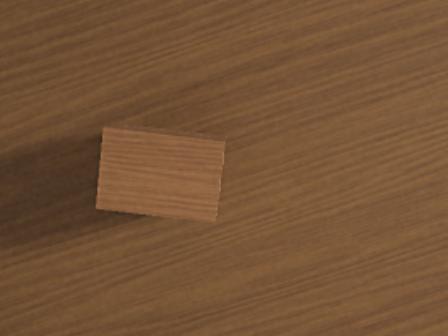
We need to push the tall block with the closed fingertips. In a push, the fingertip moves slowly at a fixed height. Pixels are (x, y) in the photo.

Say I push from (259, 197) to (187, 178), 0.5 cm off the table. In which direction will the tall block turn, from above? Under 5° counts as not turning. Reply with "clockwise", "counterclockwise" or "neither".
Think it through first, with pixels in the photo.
In the photo, it goes mostly left.
The center of mass is at (168, 168). Projected to the push's height, it's at (174, 163).
The push's line passes below the center of mass.
Pushing left, below the center of mass, turns it clockwise.
Answer: clockwise
